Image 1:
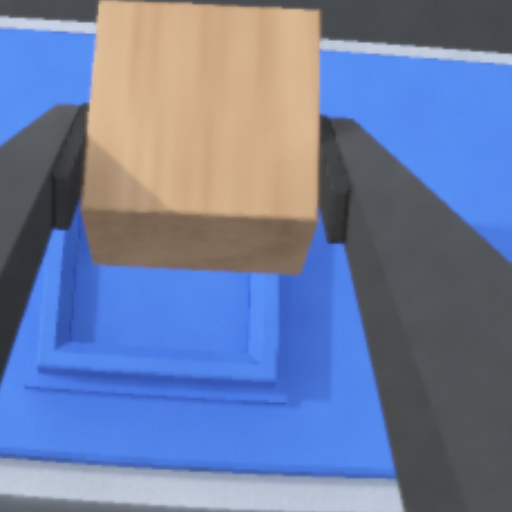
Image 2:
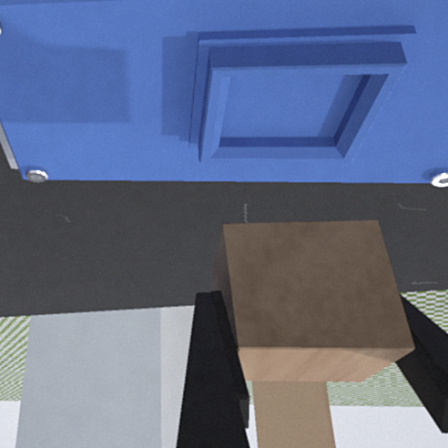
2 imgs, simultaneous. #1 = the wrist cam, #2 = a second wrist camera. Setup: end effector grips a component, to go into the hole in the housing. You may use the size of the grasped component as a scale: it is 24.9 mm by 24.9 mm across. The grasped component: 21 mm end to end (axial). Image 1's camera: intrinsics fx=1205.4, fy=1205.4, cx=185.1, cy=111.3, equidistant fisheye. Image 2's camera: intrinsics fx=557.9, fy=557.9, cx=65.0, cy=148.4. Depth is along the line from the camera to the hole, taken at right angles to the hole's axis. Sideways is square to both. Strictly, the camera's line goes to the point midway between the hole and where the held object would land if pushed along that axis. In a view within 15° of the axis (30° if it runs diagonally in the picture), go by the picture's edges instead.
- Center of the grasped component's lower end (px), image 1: (201, 174)
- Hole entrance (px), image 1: (164, 258)
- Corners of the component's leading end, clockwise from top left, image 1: (108, 78), (303, 88), (300, 275), (93, 265)
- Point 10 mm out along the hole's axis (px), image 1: (167, 237)
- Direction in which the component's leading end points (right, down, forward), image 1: [-0.01, 0.41, 0.91]
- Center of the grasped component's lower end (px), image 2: (284, 249)
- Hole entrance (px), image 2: (288, 121)
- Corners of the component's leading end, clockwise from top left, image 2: (222, 222), (377, 219), (336, 272), (210, 273)
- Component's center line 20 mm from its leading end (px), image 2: (305, 361)
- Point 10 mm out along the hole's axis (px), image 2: (294, 162)
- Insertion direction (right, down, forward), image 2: [0.09, -0.84, 0.53]
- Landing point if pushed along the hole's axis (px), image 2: (268, 129)
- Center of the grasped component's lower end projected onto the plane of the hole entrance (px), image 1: (189, 240)
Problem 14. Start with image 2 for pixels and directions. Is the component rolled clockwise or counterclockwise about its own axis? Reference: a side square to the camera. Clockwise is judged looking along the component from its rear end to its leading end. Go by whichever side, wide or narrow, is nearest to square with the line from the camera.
Clockwise
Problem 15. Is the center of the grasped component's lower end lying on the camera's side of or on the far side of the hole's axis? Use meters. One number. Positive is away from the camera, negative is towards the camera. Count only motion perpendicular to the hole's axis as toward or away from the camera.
0.0021
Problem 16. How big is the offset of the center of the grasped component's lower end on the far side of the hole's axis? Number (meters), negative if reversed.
0.0021
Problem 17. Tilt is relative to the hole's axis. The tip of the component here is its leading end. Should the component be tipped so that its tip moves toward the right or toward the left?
Its tip should move toward the right.
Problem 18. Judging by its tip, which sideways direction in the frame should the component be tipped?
Right
